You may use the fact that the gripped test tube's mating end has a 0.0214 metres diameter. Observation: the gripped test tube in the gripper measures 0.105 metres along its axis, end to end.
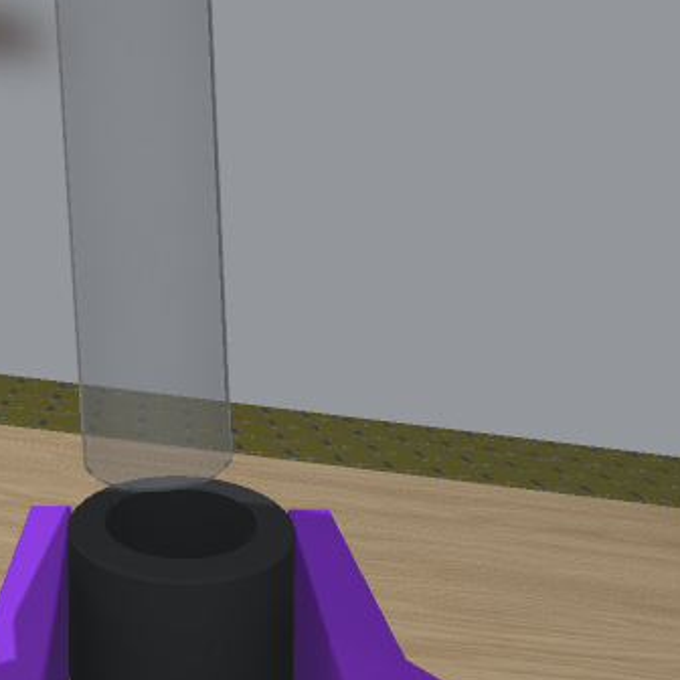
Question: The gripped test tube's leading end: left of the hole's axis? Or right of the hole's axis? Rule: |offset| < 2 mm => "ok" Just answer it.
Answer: left
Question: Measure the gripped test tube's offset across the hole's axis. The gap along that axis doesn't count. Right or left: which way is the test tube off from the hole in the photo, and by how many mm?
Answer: Left, 3.2 mm
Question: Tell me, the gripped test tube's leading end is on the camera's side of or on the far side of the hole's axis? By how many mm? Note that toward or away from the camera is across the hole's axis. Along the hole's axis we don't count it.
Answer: far side, 0.1 mm
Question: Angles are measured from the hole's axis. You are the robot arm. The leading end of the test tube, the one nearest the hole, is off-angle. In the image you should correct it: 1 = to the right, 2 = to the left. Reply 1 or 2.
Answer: 2
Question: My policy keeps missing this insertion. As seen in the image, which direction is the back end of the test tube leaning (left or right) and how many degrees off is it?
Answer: Left, 2.9 degrees
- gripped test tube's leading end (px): (158, 464)
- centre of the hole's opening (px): (180, 519)
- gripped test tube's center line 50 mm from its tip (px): (139, 113)
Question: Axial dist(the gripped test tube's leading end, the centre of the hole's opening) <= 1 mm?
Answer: no
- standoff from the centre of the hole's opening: 8.3 mm
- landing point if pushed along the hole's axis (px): (158, 519)
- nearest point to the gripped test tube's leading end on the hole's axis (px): (180, 464)
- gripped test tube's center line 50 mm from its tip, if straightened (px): (157, 112)
